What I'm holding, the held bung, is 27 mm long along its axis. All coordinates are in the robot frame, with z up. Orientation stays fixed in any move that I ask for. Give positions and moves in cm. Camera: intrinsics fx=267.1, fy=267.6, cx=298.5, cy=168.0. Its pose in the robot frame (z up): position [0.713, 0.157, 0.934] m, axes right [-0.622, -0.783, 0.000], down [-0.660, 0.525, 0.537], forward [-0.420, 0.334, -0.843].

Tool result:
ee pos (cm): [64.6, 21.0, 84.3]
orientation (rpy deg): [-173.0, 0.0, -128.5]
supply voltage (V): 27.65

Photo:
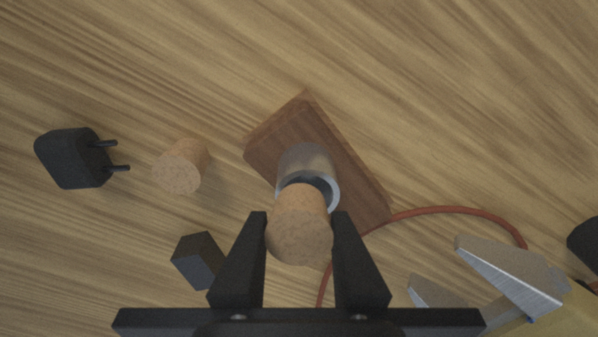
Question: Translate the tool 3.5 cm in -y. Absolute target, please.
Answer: [64.6, 17.5, 84.3]

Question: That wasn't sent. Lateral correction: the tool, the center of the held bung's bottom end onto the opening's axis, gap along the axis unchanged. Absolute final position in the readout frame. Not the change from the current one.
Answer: [64.3, 20.8, 84.3]

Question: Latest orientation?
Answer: [-173.0, 0.0, -128.5]
